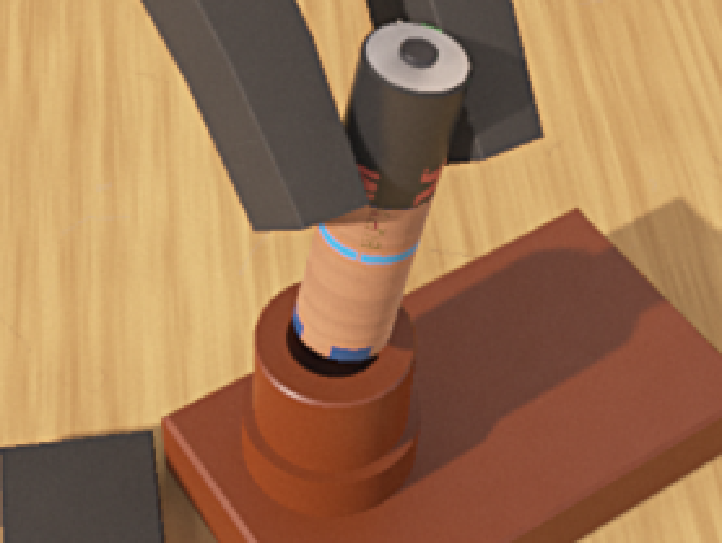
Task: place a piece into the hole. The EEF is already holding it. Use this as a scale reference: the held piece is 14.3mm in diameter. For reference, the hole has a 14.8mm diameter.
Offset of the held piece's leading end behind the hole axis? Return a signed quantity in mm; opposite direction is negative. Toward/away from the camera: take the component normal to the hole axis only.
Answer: -1.5
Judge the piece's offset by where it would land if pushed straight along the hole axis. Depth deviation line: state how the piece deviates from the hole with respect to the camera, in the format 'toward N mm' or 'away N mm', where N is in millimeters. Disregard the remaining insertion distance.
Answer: toward 1.5 mm
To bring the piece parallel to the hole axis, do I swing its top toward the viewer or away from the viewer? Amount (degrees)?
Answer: 5° toward
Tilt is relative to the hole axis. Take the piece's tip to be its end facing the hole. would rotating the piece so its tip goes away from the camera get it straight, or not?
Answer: yes
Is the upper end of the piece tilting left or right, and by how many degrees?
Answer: Right, 9 degrees
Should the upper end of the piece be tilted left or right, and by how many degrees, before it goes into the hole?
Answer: Left, 9 degrees
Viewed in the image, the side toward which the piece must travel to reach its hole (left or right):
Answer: Left
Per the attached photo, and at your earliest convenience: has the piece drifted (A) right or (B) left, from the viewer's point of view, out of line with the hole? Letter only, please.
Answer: A
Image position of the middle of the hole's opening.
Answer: [335, 337]
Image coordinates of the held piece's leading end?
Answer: [341, 324]
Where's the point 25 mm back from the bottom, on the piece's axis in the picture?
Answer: [376, 202]
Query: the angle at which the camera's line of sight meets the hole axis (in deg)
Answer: 37
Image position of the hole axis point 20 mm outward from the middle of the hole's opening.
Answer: [339, 251]
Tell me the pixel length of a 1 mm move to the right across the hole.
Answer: 6.7
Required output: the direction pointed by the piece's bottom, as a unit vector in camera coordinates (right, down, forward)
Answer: [-0.18, 0.66, 0.73]
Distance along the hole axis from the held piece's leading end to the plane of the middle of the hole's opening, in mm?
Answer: 5.3 mm
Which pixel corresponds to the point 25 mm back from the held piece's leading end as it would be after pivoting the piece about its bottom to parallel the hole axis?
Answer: [348, 210]
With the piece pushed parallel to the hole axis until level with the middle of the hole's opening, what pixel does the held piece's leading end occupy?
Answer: [340, 346]
